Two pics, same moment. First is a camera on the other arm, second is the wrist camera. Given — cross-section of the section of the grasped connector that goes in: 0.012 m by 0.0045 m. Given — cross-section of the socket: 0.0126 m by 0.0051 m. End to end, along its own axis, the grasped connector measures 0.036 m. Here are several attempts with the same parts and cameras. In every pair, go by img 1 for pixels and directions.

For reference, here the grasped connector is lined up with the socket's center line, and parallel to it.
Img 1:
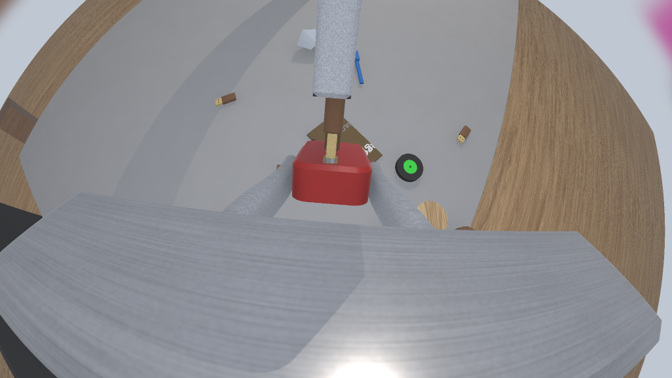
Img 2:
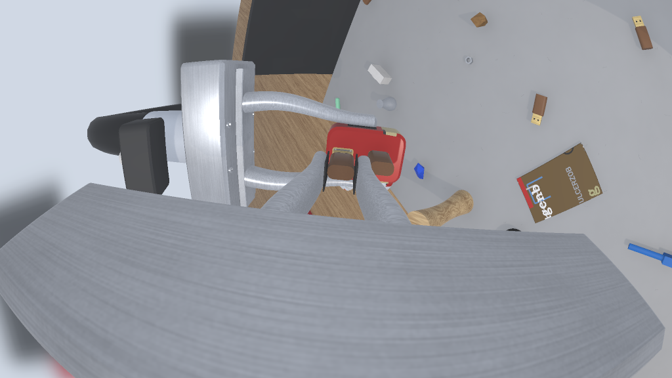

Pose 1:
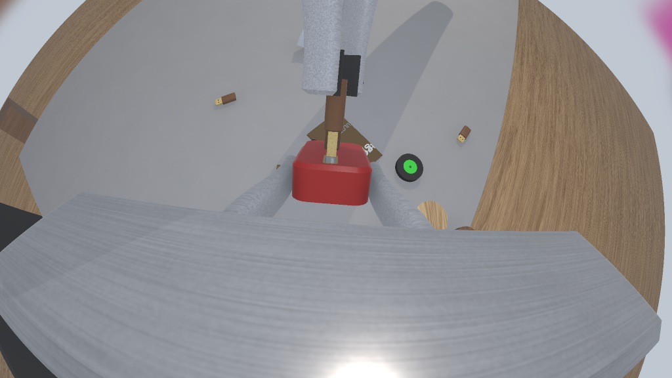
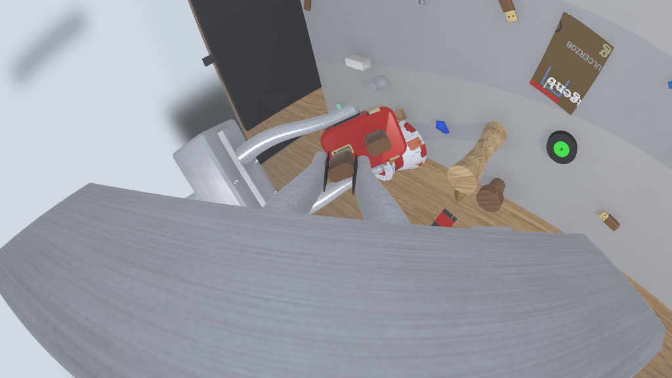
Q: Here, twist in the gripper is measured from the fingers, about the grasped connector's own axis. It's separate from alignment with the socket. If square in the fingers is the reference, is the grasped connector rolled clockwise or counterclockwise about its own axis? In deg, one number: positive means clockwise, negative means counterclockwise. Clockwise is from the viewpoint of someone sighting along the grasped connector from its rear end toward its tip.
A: -31.0

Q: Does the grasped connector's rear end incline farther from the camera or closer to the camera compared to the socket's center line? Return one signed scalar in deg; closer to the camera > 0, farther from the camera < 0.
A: 0.3

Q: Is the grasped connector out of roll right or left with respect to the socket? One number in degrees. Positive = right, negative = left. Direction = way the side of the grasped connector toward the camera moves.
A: 0.0

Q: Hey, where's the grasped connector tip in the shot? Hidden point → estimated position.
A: (331, 153)

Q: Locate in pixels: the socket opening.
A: (330, 159)

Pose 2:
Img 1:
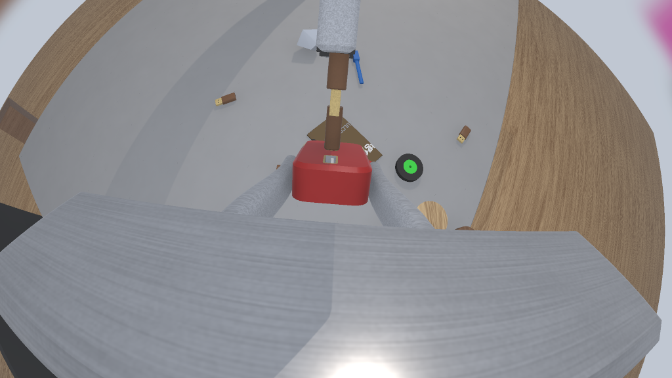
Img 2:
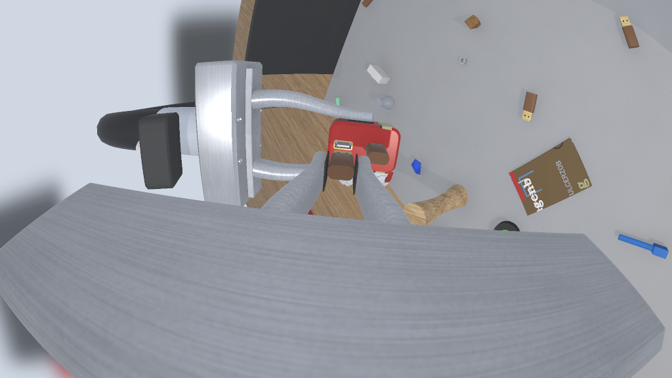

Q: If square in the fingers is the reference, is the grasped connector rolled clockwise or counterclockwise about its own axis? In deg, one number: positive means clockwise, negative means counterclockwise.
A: 0.0

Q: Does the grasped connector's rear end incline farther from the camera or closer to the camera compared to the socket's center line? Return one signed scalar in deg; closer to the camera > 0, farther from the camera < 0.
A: 0.0

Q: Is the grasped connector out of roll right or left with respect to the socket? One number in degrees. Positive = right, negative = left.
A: 0.0

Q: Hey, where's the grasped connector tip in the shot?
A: (334, 114)

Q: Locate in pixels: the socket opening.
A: (330, 159)

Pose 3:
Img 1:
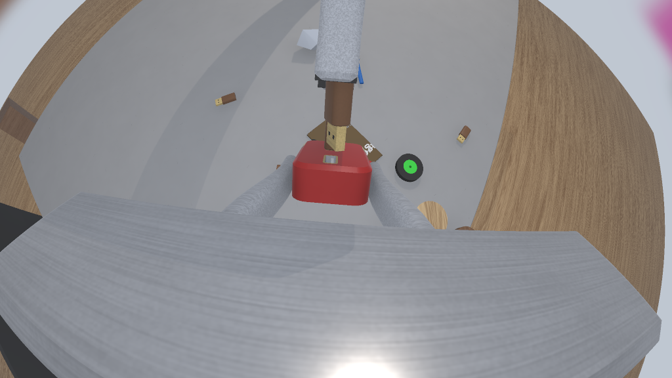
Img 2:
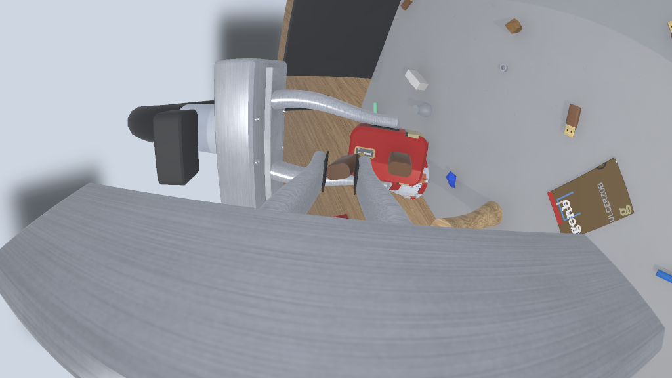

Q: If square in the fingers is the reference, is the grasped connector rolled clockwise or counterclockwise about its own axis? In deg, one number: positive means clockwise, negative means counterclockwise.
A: -22.8

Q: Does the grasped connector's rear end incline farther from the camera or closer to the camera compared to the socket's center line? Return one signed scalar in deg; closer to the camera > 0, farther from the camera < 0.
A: 8.9

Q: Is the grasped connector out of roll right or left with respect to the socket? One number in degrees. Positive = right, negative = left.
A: 23.1

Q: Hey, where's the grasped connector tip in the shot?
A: (335, 146)

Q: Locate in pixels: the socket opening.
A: (330, 159)

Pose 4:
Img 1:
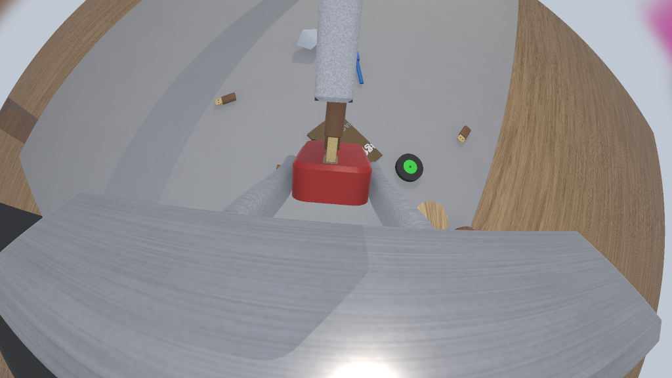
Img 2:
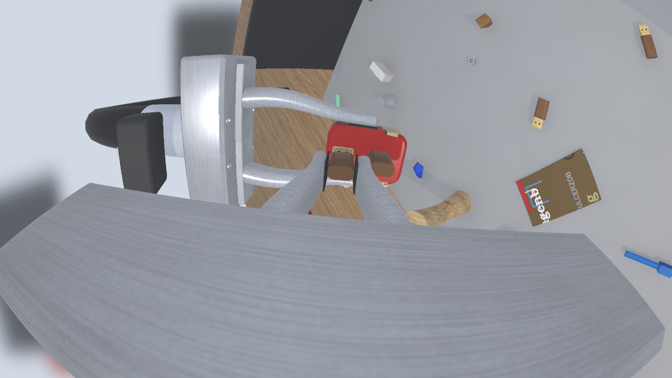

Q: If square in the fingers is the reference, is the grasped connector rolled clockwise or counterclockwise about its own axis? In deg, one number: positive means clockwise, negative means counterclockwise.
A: 0.0

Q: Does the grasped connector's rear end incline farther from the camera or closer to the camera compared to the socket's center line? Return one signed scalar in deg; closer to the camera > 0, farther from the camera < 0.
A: 0.1

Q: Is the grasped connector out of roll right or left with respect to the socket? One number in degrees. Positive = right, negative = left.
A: 1.6

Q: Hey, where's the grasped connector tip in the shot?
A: (330, 158)

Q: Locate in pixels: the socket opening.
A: (330, 159)
